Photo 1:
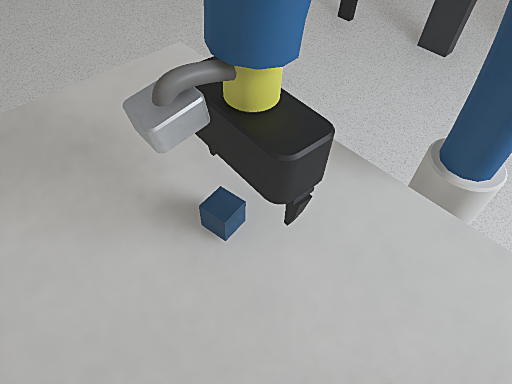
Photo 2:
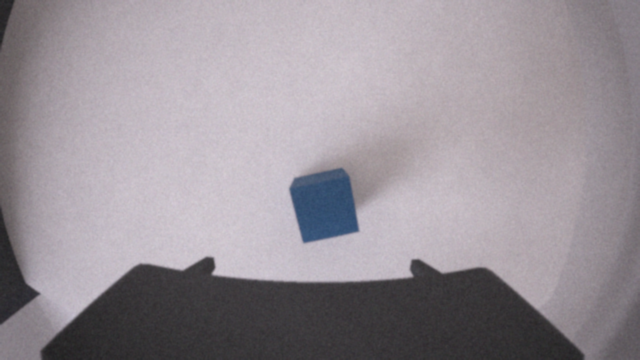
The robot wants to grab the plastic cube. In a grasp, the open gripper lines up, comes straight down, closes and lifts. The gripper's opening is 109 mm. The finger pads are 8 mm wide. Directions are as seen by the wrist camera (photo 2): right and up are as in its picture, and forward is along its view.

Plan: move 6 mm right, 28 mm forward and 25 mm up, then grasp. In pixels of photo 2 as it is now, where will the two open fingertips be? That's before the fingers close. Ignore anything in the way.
(239, 212) and (406, 213)

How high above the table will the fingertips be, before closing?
14 mm

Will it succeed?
Yes.

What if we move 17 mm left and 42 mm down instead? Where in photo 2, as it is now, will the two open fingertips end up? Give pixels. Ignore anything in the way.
(200, 319) and (376, 328)

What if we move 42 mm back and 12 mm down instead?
(180, 317) and (440, 321)

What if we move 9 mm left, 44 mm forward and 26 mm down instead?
(231, 274) and (375, 277)

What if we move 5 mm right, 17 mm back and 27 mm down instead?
(217, 319) and (423, 318)
